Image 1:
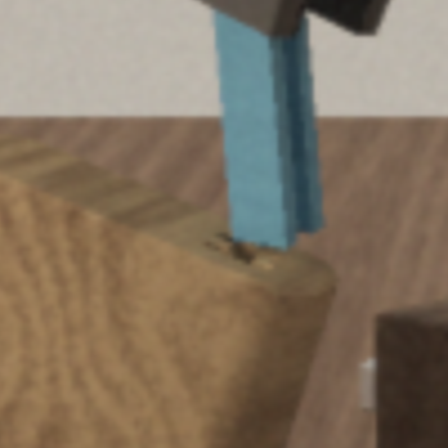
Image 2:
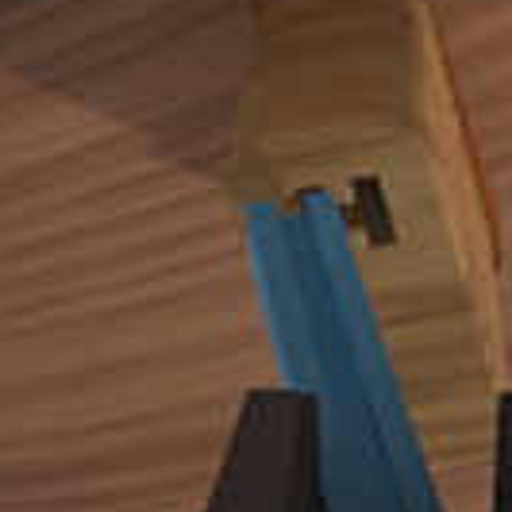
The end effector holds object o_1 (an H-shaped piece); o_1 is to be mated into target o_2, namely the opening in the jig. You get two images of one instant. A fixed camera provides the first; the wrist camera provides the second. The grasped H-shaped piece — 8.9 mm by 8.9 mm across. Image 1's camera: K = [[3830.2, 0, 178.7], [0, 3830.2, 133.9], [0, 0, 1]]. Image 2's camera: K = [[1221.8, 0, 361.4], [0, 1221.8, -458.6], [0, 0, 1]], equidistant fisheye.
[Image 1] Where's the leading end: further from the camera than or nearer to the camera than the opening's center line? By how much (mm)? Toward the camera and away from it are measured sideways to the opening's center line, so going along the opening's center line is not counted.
4.2 mm further
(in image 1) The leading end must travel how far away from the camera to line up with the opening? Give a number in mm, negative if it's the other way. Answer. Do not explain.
-4.2
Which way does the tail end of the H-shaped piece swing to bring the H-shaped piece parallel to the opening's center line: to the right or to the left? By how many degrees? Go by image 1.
21° right
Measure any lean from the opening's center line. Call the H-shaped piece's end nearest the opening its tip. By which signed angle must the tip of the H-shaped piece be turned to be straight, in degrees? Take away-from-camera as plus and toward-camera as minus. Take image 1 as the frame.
-6°
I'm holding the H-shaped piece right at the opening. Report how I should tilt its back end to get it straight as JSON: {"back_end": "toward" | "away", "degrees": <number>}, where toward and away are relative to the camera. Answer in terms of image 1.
{"back_end": "away", "degrees": 6}
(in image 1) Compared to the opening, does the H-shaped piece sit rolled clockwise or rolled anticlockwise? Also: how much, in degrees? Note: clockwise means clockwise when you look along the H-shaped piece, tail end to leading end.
13° clockwise
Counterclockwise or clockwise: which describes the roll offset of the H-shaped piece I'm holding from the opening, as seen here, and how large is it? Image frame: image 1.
Clockwise, 13°.
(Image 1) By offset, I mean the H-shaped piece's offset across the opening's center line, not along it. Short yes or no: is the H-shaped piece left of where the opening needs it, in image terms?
No
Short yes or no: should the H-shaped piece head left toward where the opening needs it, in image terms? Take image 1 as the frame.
Yes
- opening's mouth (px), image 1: [244, 250]
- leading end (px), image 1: [278, 235]
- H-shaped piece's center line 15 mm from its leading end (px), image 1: [270, 130]
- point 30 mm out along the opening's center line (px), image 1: [310, 42]
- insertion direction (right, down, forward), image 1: [-0.28, 0.92, 0.25]
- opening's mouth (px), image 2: [344, 218]
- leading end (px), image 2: [289, 221]
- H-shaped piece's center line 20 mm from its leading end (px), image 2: [335, 376]
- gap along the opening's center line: 2.3 mm
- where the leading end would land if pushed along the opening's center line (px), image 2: [290, 209]
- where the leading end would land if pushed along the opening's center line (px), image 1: [274, 251]
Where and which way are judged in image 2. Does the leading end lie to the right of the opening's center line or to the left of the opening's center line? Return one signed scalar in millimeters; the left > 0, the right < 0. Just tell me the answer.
5.6
